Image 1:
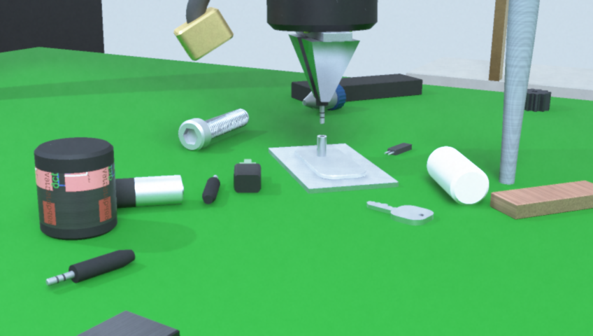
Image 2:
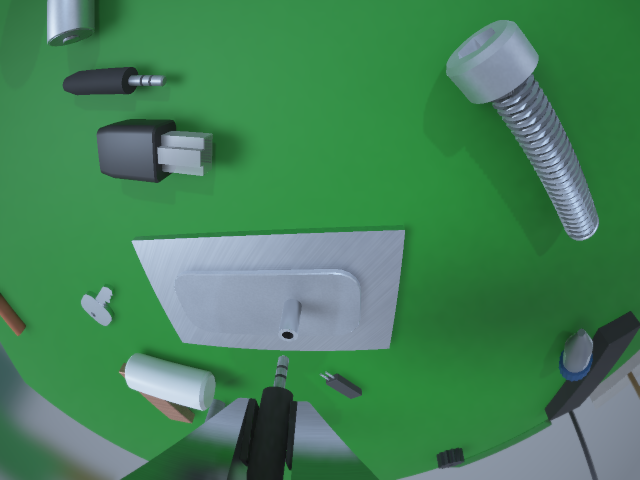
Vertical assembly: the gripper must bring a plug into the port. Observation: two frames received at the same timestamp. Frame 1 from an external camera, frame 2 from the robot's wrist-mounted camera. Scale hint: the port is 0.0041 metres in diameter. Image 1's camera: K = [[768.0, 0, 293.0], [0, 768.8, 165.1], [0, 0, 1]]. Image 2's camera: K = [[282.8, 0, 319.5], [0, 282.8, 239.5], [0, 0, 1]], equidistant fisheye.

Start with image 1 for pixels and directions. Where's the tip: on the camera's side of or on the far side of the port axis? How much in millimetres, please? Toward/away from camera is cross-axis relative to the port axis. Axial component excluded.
0.0 mm
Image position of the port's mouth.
[322, 136]
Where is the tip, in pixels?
[322, 123]
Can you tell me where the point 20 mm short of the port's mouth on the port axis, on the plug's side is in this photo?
[322, 109]
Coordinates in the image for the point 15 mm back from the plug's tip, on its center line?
[322, 103]
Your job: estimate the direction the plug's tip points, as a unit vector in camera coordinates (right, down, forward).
[0.02, 0.96, 0.28]
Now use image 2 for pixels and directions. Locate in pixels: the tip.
[284, 357]
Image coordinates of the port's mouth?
[287, 335]
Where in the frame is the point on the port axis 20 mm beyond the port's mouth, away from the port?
[279, 384]
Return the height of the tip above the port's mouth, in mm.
9.9 mm
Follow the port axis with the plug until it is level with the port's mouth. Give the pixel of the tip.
[287, 335]
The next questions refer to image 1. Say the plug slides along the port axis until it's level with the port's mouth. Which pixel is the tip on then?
[321, 136]
